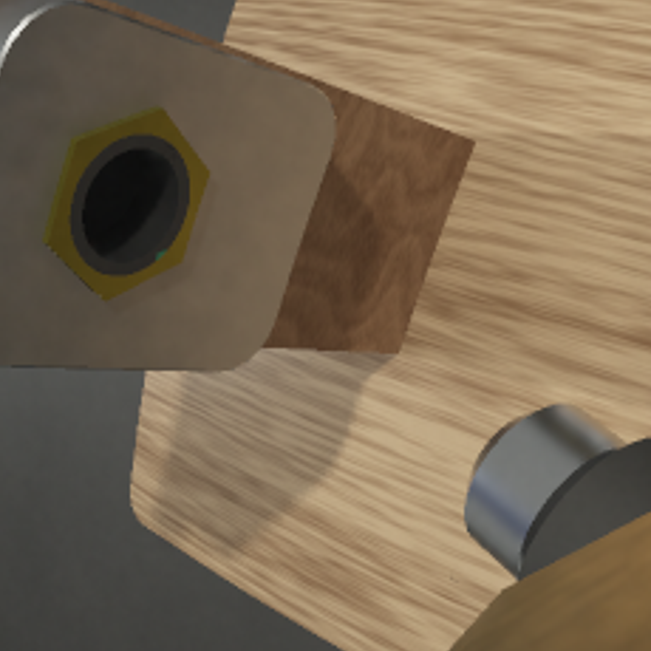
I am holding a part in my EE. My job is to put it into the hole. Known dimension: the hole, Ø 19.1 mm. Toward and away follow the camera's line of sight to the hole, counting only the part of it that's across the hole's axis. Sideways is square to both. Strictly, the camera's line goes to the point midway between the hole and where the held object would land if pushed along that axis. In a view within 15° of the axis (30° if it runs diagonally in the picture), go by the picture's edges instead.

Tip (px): x=514, y=462
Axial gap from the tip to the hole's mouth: 85.6 mm
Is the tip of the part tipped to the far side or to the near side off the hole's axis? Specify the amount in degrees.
Far side, 6 degrees
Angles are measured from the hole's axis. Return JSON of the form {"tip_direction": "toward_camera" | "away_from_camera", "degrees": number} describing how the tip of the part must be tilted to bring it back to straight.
{"tip_direction": "toward_camera", "degrees": 6}
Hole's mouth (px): x=131, y=206
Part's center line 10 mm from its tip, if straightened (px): x=588, y=503
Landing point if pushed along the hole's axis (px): x=114, y=217
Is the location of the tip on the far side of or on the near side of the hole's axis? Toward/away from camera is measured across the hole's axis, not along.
Near side
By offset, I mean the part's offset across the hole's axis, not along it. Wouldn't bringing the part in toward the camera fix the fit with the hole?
No
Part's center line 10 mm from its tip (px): x=576, y=515
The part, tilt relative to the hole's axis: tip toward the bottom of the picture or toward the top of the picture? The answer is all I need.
Up
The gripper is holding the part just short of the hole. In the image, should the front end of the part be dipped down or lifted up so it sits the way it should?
down
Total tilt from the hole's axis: 11 degrees
